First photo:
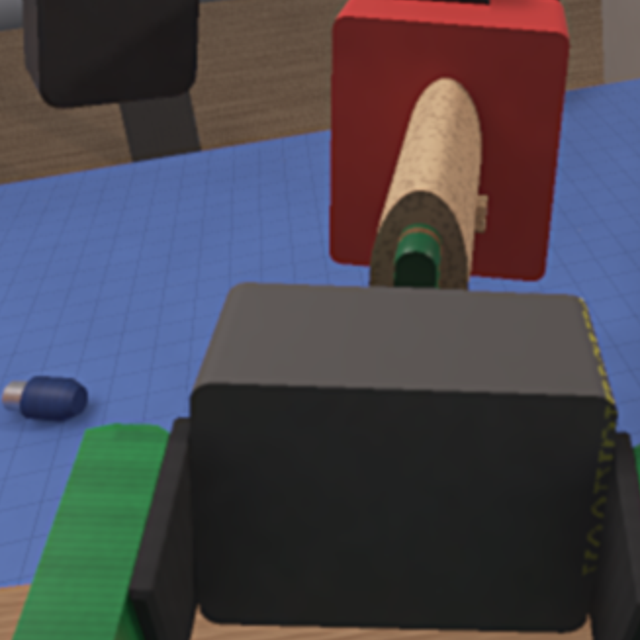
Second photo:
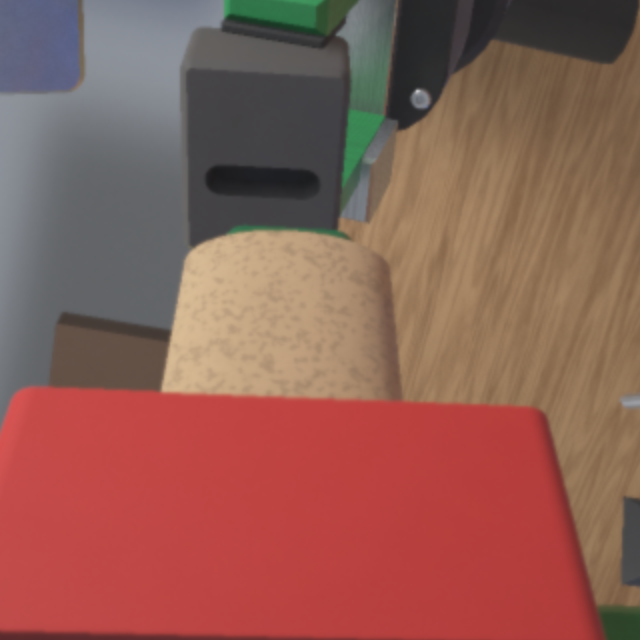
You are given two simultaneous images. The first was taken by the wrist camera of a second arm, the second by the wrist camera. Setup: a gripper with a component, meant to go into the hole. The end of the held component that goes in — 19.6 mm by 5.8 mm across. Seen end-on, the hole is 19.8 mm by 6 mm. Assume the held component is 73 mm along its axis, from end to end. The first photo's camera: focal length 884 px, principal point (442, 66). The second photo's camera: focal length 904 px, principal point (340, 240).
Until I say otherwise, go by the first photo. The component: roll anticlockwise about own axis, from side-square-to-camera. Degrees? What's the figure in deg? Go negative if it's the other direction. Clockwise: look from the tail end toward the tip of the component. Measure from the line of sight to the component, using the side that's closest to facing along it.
-7
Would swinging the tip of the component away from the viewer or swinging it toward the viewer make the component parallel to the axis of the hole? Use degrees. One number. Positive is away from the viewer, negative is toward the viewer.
1
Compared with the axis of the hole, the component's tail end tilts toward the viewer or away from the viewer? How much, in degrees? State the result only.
Away, 1 deg
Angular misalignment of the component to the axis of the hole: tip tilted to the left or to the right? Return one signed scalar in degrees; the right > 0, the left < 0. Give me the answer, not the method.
-5
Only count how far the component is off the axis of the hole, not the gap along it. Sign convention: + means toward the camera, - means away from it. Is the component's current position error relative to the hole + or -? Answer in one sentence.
The error is -.
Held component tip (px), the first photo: (413, 313)
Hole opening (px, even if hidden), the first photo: (431, 395)
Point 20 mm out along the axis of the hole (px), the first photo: (430, 287)
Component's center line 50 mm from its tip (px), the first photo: (443, 154)
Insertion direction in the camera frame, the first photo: [0.02, 0.33, -0.94]
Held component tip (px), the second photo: (289, 242)
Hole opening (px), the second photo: (262, 182)
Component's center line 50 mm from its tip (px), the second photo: (277, 532)
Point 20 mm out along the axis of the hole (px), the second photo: (256, 245)
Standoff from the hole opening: 21.6 mm
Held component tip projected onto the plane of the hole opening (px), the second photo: (292, 173)
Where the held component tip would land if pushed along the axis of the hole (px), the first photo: (410, 432)
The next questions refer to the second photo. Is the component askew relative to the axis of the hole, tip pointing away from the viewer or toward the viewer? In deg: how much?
Toward, 6 deg
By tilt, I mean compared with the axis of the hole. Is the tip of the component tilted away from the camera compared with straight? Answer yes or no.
no
